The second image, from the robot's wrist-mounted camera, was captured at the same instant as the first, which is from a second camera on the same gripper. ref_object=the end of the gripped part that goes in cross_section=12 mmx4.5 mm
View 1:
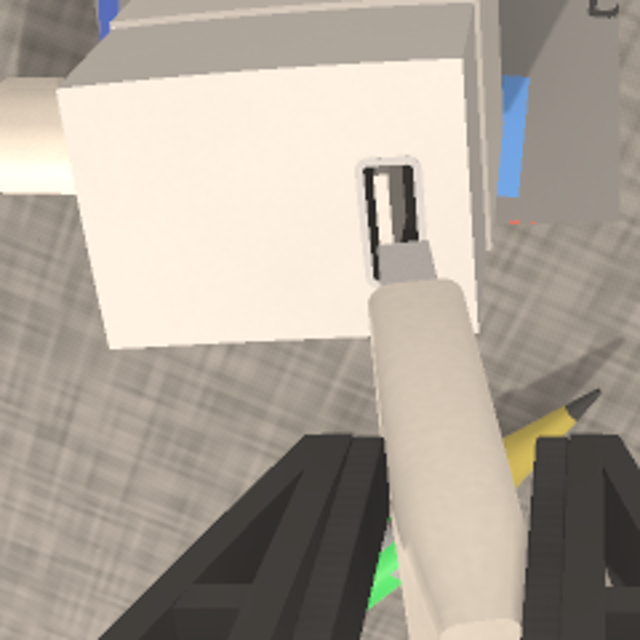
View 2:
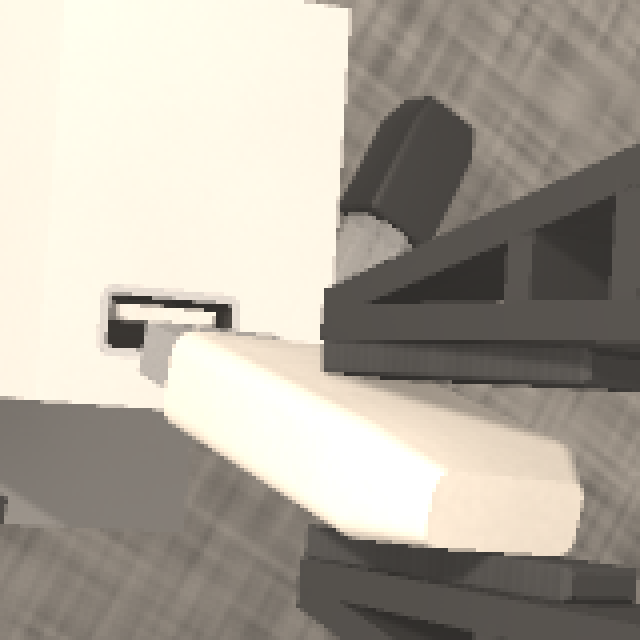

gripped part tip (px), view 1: (407, 301)
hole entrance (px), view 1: (392, 223)
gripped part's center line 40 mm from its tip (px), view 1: (465, 600)
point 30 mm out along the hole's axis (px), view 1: (354, 389)
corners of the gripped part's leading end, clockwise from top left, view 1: (377, 243), (428, 238), (436, 355), (387, 361)
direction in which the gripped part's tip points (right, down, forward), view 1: [-0.20, -0.64, 0.74]
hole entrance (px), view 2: (170, 325)
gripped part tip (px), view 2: (207, 353)
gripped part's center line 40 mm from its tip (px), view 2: (442, 480)
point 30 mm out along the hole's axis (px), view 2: (337, 332)
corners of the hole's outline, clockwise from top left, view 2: (109, 292), (232, 304), (228, 356), (105, 346)
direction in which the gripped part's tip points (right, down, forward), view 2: [-0.23, -0.26, 0.94]
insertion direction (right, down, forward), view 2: [-0.28, -0.09, 0.96]
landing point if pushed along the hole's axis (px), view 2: (147, 349)
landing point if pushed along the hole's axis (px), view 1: (418, 242)
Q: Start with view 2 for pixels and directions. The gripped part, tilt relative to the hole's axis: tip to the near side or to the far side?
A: far side
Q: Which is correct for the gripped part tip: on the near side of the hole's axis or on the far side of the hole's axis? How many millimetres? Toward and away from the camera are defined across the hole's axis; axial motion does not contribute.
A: near side, 2 mm
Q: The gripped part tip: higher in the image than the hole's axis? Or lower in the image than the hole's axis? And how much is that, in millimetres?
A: lower, 2 mm
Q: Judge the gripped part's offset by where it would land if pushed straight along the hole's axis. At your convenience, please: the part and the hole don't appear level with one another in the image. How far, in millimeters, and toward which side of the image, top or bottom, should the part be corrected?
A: Toward the top, 2 mm
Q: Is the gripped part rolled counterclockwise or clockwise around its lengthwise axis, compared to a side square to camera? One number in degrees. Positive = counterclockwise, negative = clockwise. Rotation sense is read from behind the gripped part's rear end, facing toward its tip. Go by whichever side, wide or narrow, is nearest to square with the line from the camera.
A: 20
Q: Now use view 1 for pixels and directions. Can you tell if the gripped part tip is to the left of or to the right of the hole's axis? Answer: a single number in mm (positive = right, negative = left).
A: 3
